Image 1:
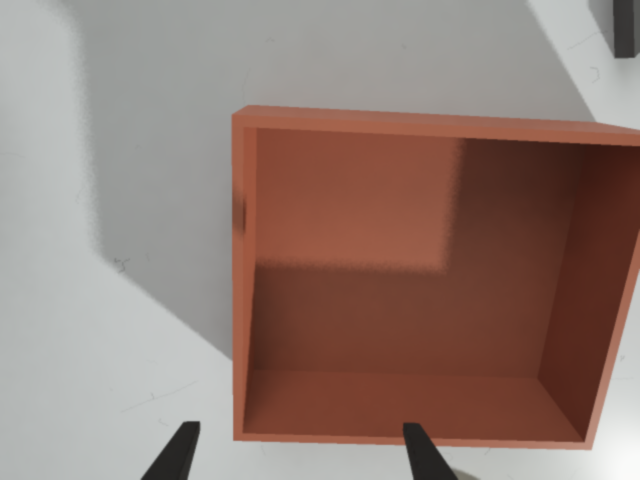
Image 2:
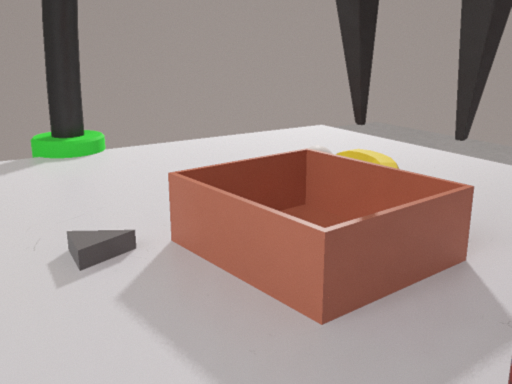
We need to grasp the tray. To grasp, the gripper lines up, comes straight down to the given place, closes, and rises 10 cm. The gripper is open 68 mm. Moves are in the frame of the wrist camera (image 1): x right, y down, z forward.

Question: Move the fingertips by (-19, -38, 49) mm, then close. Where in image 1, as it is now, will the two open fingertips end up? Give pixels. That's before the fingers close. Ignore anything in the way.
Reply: (184, 295) and (341, 298)

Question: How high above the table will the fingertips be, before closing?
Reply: 27 mm

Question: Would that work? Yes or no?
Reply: Yes
